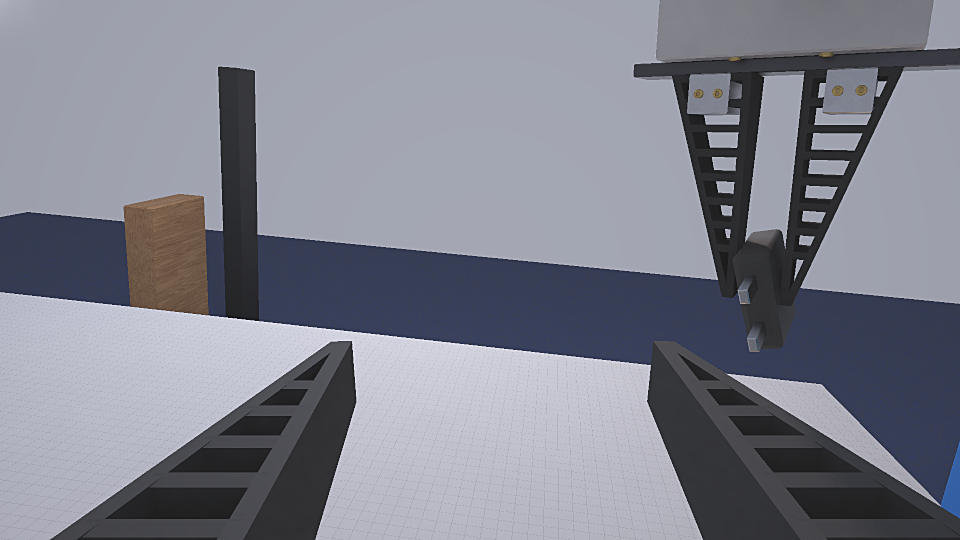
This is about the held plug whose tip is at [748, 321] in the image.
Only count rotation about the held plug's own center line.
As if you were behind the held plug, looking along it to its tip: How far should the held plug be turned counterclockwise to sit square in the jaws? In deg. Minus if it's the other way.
13.5

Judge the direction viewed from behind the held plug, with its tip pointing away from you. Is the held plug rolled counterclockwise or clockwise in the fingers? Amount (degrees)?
13.5 deg clockwise

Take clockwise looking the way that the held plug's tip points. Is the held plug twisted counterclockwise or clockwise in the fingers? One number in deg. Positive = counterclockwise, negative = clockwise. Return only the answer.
-13.5

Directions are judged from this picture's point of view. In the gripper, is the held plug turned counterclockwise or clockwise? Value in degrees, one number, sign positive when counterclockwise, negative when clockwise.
13.5
